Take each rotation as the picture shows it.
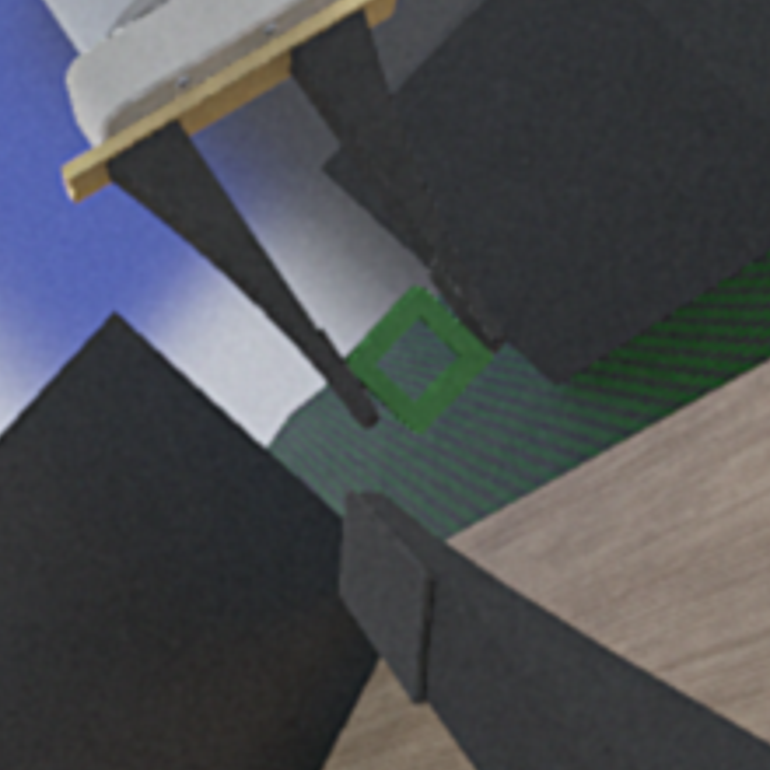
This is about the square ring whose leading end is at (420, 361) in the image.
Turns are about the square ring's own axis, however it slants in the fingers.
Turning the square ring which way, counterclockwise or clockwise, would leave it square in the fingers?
clockwise
